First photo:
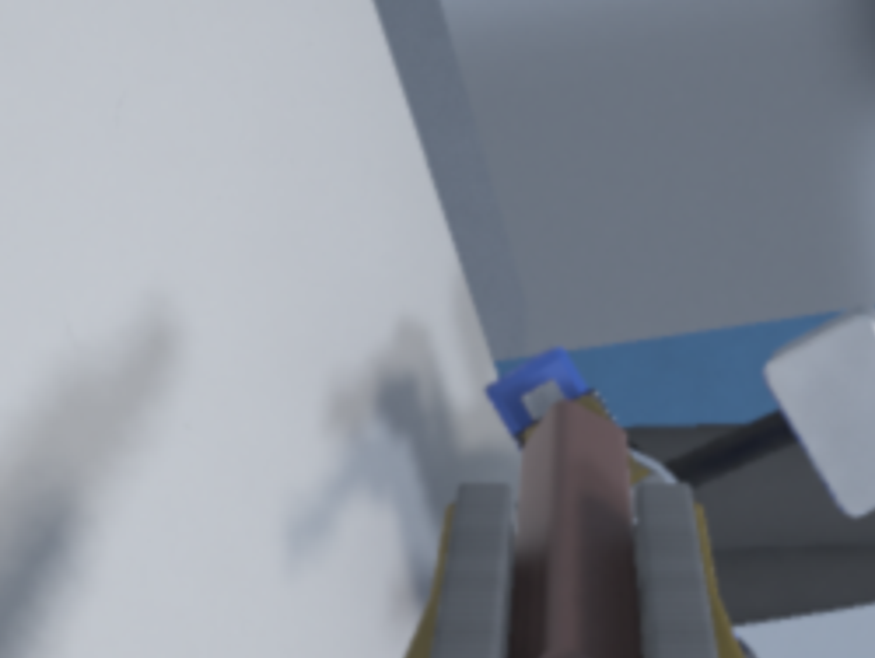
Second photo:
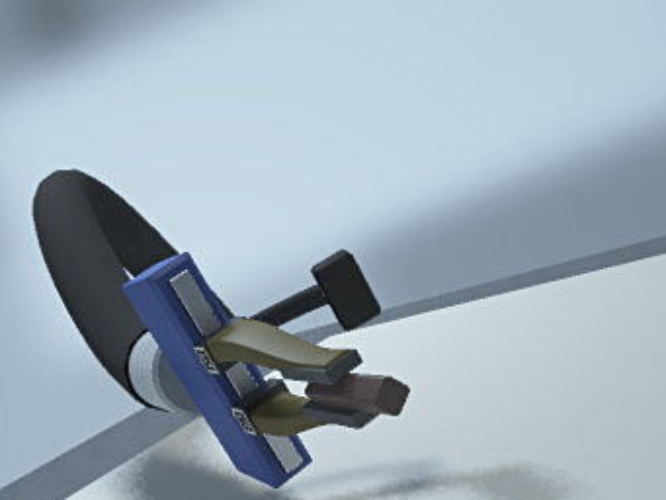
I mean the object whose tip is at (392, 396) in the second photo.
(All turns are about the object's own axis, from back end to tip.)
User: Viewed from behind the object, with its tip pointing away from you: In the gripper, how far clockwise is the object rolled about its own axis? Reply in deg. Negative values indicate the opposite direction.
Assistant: 31.4

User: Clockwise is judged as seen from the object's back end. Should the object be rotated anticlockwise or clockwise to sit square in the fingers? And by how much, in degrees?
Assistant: Anticlockwise, 31.4°
